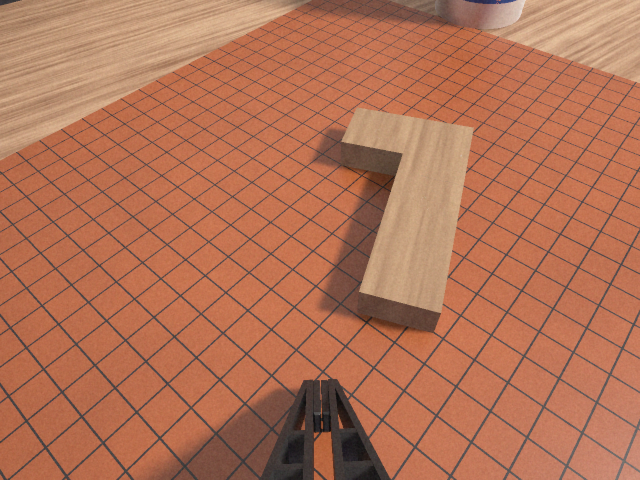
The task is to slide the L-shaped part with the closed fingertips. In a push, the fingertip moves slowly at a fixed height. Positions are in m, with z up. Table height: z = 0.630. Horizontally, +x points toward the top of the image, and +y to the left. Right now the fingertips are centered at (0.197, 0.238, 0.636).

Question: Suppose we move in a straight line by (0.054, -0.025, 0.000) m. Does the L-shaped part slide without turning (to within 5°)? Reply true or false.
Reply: true

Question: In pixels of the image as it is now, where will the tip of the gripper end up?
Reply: (387, 242)
